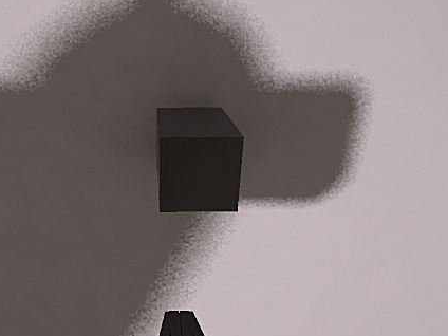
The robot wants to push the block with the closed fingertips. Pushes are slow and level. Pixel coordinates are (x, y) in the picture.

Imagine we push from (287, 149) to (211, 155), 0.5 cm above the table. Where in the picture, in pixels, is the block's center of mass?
(193, 154)

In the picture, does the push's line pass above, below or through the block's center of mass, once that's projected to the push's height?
Below it

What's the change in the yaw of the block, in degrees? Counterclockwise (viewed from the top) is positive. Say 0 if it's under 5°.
-9
